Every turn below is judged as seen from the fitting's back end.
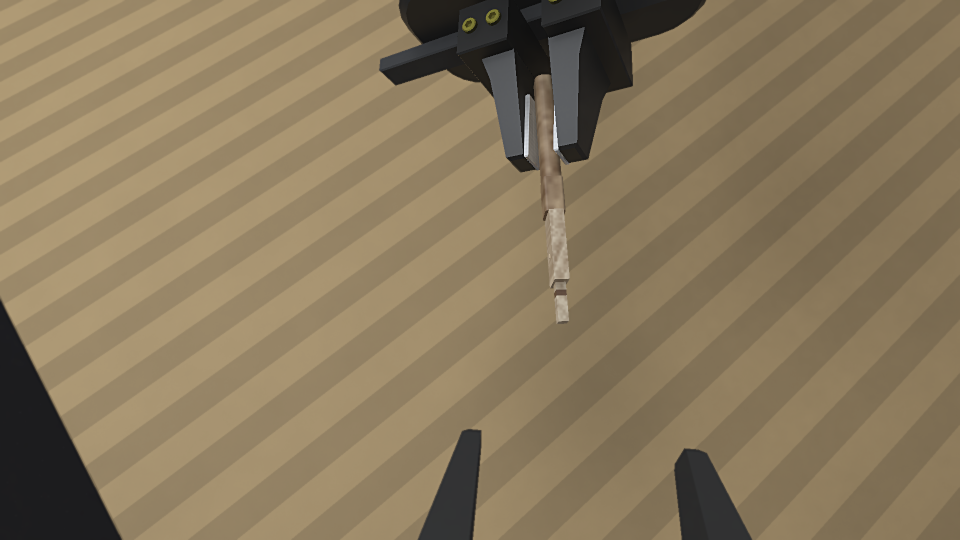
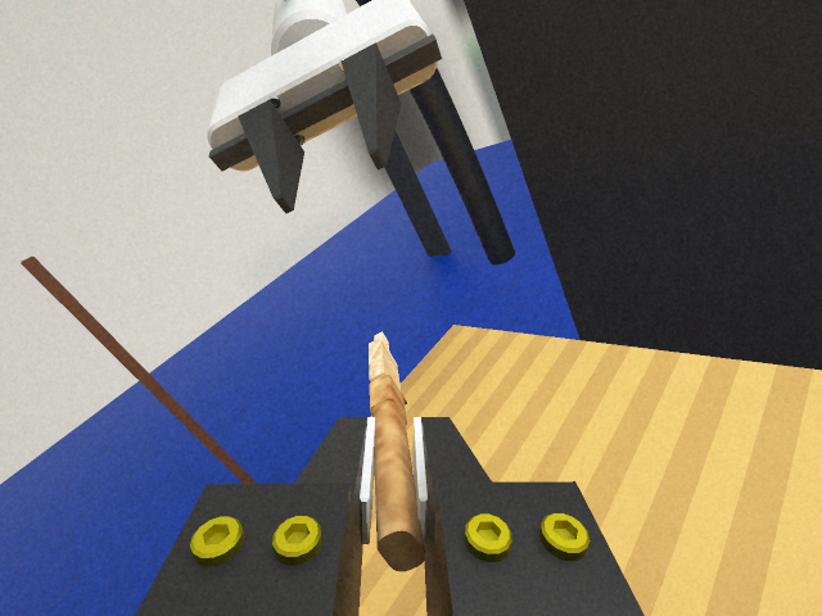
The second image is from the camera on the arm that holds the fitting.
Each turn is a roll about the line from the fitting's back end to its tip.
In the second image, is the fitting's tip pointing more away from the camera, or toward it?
Away
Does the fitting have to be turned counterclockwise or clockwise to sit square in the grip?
Clockwise
